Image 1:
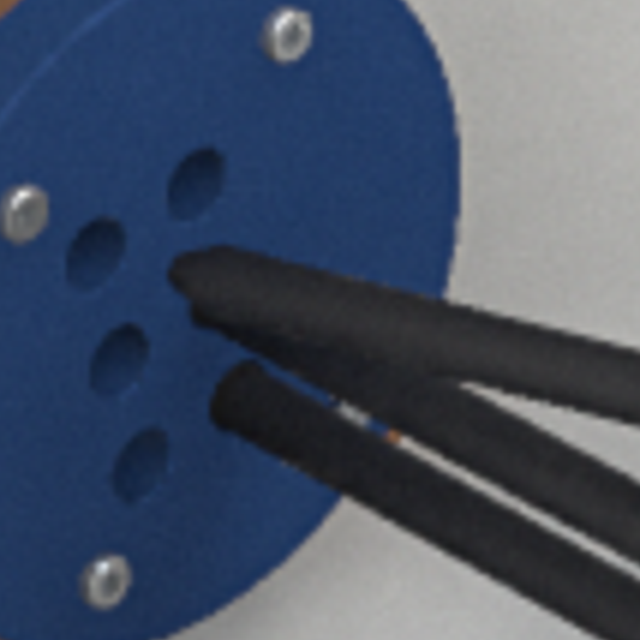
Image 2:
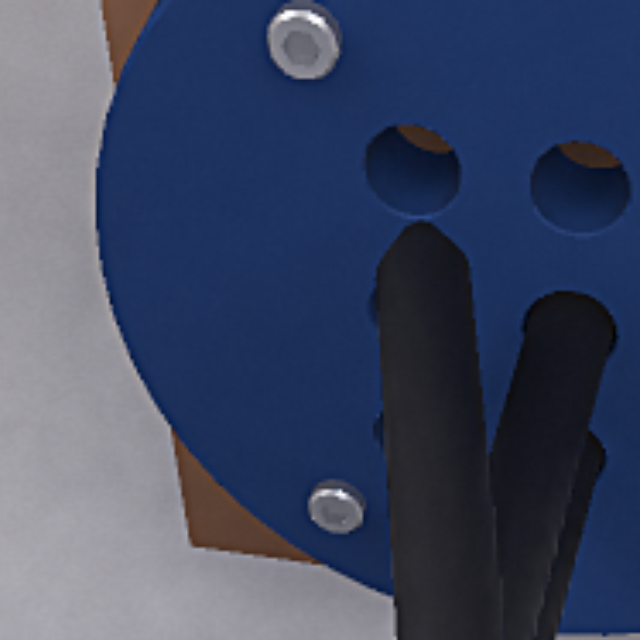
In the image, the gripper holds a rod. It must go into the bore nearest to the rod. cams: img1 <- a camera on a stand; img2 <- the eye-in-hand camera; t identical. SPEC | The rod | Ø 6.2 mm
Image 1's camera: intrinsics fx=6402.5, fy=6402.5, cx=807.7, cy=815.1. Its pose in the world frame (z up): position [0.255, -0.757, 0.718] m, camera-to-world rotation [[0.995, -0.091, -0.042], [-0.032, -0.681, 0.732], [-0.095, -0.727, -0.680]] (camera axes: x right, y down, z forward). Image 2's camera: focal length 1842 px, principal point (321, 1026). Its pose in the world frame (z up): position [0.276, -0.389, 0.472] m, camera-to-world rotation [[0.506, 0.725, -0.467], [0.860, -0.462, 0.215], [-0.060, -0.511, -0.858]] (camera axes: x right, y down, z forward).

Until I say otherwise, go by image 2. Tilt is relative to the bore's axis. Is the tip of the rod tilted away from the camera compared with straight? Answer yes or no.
yes
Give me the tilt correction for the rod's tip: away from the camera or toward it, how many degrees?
Toward the camera, 5°
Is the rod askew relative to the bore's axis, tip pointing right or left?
left
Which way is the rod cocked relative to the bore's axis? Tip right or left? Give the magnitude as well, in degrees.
15 deg left
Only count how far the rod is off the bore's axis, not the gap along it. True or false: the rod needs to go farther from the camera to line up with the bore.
True
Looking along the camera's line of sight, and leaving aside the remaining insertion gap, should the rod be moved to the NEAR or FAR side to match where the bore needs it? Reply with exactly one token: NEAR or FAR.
FAR
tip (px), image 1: (177, 270)
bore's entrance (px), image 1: (97, 255)
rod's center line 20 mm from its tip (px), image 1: (383, 323)
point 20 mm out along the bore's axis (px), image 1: (259, 344)
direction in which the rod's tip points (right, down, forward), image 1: [-0.88, -0.25, 0.39]
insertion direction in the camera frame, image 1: [-0.73, -0.42, 0.55]
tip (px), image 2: (420, 240)
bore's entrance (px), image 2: (412, 173)
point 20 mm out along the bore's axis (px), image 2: (341, 366)
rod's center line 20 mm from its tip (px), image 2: (436, 450)
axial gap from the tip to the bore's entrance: 7.6 mm
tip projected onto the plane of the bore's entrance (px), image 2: (444, 169)
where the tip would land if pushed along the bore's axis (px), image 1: (116, 237)
